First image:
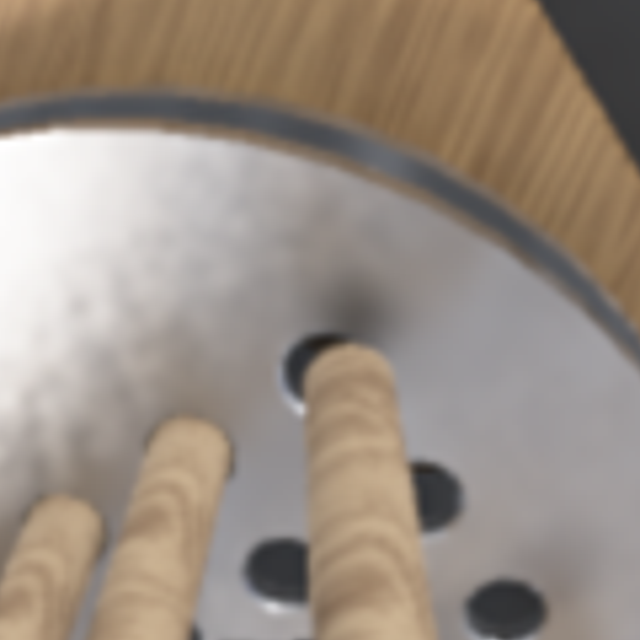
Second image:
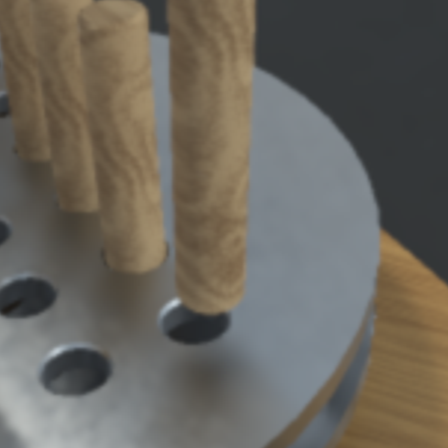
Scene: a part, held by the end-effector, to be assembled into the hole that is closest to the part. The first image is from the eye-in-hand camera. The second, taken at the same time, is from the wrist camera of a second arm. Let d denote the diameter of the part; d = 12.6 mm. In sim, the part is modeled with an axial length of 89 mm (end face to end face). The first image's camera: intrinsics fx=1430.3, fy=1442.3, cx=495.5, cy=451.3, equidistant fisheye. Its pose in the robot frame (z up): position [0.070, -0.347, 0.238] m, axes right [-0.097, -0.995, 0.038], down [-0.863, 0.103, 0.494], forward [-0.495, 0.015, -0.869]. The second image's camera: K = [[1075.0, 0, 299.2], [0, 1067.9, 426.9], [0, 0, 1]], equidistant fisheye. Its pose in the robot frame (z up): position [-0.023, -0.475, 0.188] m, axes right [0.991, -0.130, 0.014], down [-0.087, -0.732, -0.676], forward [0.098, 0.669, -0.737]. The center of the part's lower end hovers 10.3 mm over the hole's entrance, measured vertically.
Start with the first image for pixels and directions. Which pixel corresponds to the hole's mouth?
[326, 375]
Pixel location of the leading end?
[349, 385]
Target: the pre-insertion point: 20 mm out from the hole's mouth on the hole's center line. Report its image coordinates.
[316, 443]
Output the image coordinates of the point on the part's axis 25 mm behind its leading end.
[357, 469]
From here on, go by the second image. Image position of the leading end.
[210, 292]
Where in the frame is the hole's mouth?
[194, 319]
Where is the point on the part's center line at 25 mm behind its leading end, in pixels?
[210, 187]
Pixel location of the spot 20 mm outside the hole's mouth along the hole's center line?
[189, 236]
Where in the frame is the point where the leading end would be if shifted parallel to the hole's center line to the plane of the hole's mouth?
[212, 333]
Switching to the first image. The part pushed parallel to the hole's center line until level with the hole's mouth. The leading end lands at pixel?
[353, 352]
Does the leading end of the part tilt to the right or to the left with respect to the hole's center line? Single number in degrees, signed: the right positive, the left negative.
-5
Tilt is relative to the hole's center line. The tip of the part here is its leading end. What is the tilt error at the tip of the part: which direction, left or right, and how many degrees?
Left, 5°
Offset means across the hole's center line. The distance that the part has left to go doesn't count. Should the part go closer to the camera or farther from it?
Farther
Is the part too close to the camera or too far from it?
Too close
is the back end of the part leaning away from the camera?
no
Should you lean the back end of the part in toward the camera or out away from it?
away
